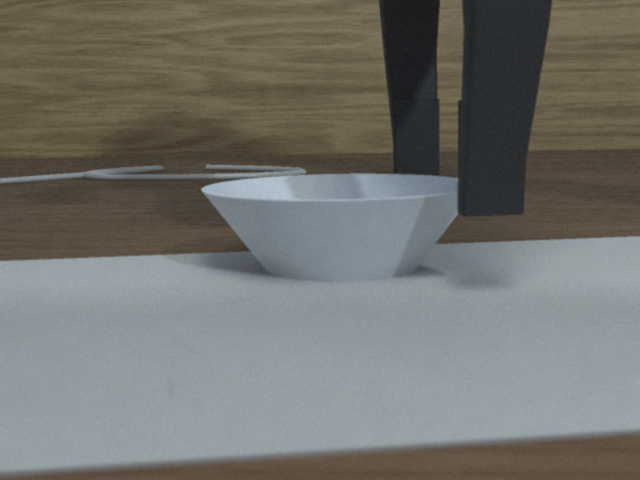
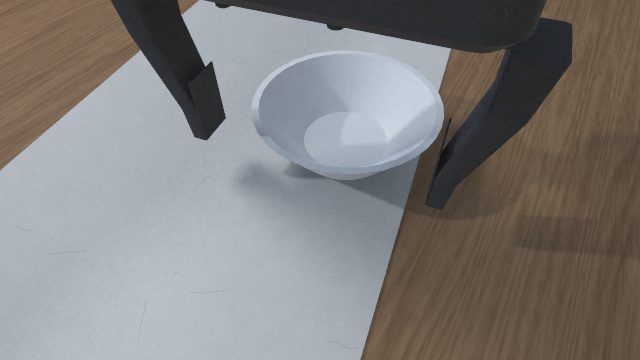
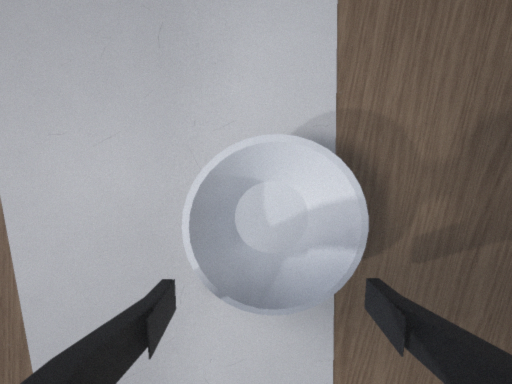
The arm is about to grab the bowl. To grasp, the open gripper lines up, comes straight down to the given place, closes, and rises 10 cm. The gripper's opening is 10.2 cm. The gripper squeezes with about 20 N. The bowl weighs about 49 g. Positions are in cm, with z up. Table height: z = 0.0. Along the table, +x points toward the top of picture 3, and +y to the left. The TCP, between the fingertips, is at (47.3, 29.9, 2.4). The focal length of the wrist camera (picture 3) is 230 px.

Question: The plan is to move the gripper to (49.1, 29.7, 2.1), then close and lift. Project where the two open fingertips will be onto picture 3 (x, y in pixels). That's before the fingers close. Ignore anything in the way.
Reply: (180, 259) and (368, 259)

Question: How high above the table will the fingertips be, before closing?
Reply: 2.1 cm

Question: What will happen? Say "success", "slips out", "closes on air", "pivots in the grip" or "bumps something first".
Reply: success
